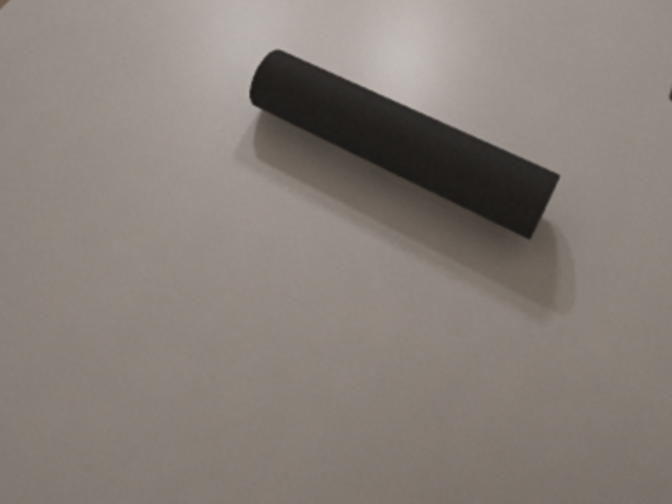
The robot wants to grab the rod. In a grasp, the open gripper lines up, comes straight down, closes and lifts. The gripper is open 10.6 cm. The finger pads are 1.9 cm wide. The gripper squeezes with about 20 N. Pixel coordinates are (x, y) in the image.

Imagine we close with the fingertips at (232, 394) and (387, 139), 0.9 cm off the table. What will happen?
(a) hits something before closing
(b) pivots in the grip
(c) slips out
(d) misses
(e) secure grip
a
